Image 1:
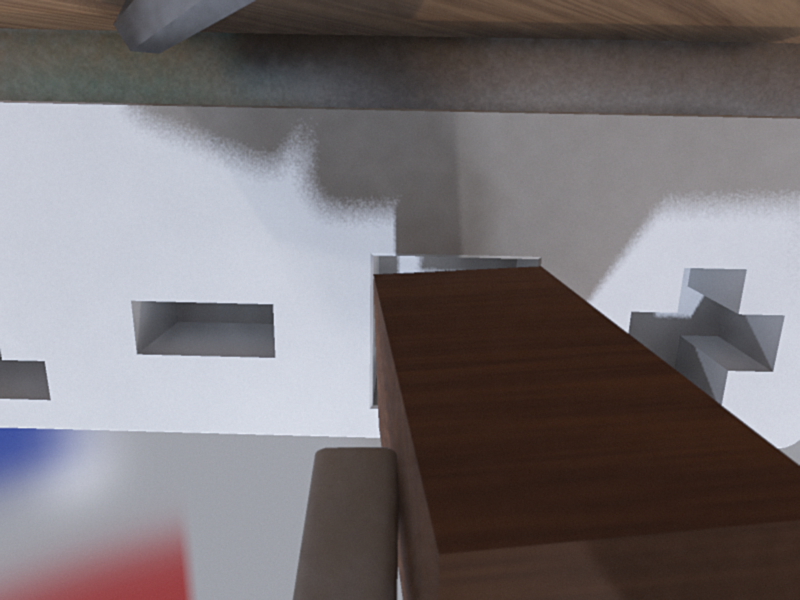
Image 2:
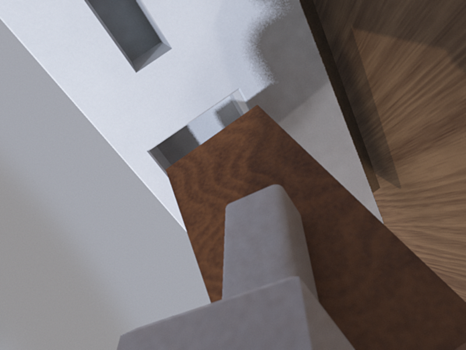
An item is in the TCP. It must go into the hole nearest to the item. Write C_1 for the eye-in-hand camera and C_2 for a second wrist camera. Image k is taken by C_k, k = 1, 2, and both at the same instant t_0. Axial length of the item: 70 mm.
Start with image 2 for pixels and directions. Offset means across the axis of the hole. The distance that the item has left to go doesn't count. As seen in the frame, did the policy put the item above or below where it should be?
Above
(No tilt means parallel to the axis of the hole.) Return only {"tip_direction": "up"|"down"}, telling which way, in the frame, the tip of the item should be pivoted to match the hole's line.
{"tip_direction": "down"}
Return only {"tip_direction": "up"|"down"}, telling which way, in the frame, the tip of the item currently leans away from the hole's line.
{"tip_direction": "up"}
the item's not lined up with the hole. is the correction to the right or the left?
to the left
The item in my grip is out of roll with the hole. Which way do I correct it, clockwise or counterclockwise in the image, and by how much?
Clockwise, by 2°.
